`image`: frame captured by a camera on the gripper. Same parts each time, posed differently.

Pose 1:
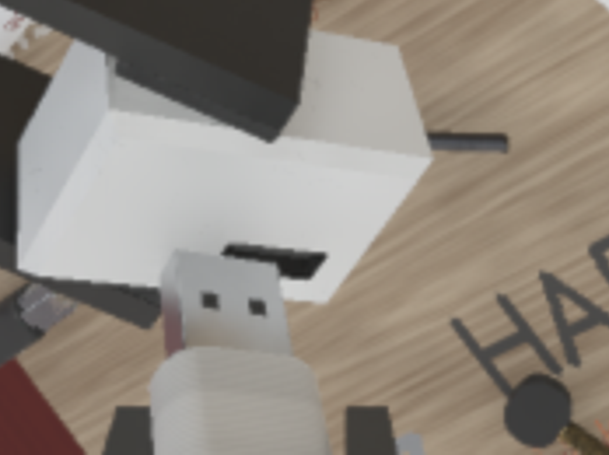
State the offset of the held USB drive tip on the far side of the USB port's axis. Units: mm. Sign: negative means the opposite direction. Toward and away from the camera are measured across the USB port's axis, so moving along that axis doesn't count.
-6
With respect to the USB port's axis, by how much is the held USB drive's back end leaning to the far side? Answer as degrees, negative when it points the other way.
-6.7
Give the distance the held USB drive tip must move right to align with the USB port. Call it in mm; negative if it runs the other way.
6
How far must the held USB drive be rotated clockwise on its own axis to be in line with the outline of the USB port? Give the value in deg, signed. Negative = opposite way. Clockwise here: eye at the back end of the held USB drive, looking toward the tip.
0.1
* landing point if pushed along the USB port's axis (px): x=214, y=242

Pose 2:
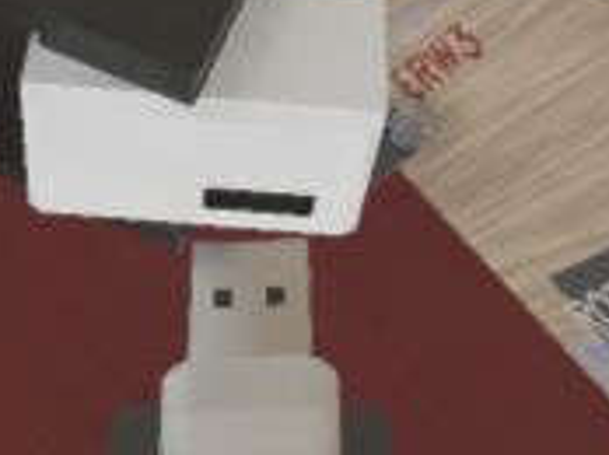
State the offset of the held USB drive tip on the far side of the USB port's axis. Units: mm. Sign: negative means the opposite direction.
-5
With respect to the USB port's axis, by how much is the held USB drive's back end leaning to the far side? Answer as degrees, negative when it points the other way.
-3.3
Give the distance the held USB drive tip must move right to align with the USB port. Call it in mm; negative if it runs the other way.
1
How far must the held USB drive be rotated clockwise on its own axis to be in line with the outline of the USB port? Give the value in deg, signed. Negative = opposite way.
6.3
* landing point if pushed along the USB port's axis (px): x=255, y=180

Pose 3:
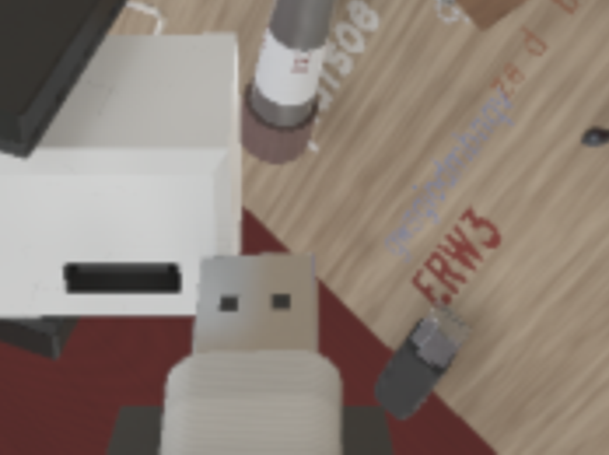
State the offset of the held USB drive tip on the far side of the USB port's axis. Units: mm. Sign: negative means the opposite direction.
-4
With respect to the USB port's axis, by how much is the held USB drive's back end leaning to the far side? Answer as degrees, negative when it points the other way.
-3.0
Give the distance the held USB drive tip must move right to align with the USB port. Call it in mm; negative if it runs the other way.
-14
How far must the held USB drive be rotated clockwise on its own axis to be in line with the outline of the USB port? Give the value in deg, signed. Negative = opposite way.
3.0
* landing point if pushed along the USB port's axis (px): x=258, y=262

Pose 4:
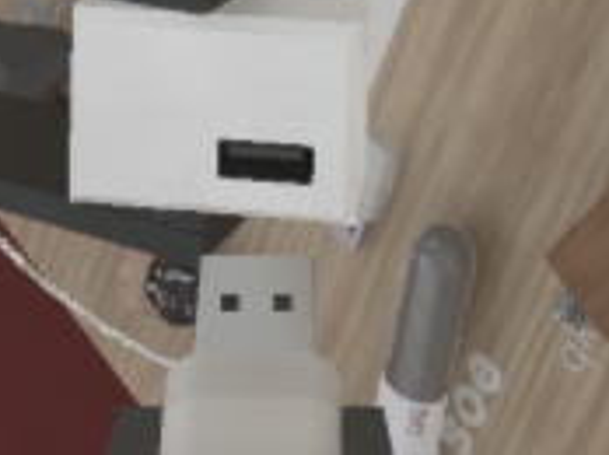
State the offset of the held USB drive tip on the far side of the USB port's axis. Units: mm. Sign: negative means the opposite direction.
-2
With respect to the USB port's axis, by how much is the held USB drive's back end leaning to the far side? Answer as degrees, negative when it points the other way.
20.6
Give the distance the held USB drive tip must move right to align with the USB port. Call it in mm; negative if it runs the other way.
-3
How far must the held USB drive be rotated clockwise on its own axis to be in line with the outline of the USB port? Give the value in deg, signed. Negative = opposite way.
0.0
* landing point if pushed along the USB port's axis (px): x=290, y=156
